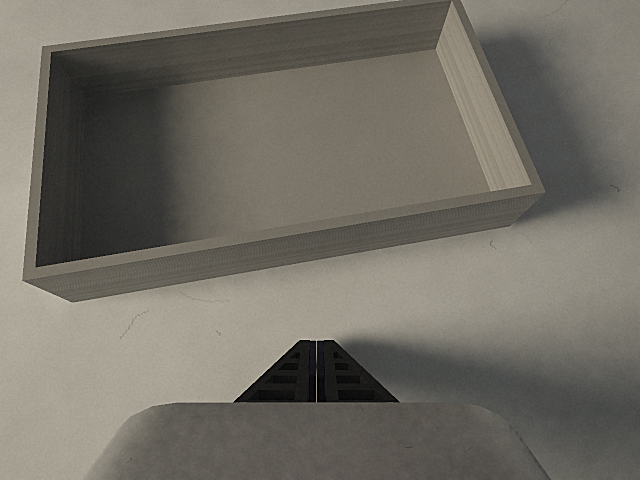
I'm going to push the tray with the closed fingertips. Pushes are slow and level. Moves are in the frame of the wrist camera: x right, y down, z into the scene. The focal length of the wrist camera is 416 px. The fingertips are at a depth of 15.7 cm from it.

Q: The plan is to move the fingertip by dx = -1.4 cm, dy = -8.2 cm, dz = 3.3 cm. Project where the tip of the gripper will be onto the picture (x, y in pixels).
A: [286, 155]

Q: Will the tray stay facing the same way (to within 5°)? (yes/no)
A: yes
